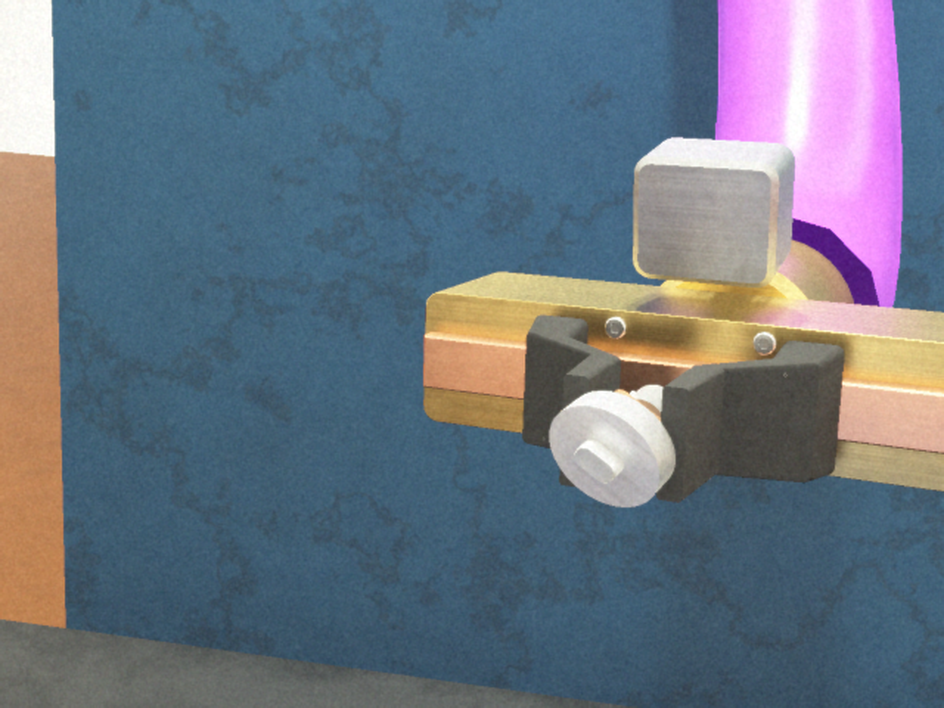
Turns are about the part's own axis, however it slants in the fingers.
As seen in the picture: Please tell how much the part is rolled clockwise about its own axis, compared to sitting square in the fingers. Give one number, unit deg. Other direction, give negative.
+32
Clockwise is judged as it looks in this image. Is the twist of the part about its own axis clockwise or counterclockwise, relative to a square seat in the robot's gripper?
Clockwise
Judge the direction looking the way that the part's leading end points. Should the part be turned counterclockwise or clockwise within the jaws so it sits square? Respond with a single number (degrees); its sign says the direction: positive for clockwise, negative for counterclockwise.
+32
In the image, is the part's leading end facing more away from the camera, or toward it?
Toward
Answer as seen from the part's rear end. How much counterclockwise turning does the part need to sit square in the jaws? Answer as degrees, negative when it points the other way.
-32
